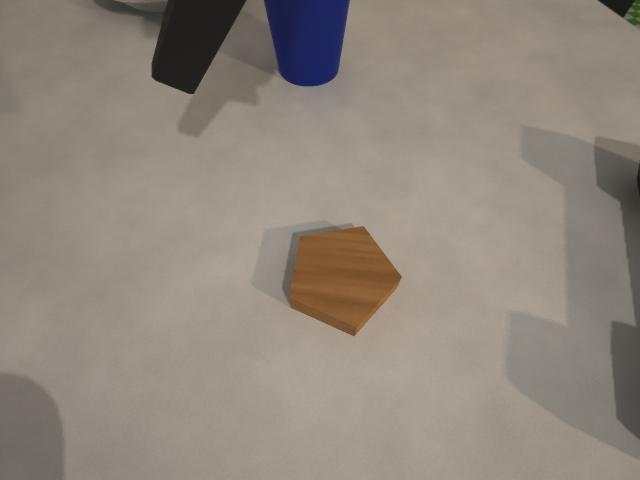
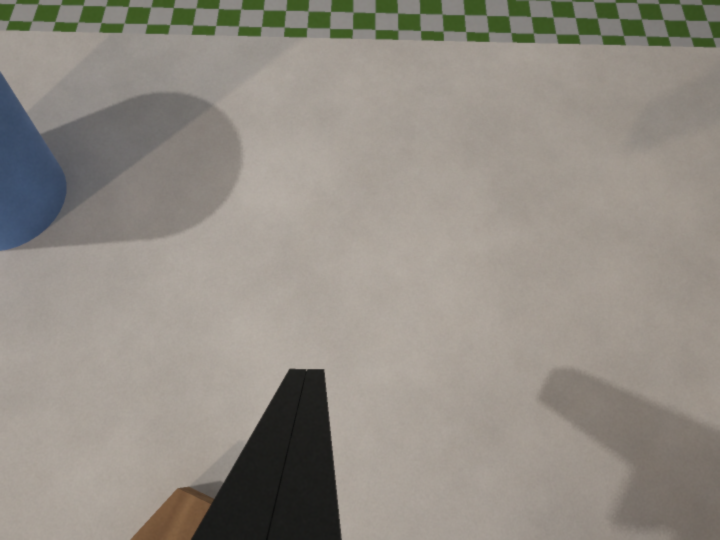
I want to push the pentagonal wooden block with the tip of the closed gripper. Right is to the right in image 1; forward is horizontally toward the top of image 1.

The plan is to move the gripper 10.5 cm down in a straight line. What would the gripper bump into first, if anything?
The table
